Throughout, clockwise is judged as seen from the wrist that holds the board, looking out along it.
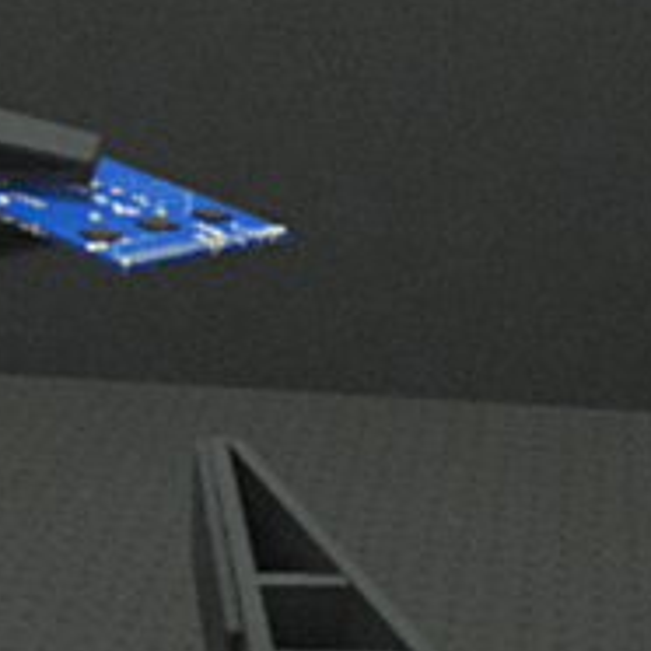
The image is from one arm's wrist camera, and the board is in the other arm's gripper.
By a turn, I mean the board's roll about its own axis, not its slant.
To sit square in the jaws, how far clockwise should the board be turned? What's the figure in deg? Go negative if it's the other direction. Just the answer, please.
12
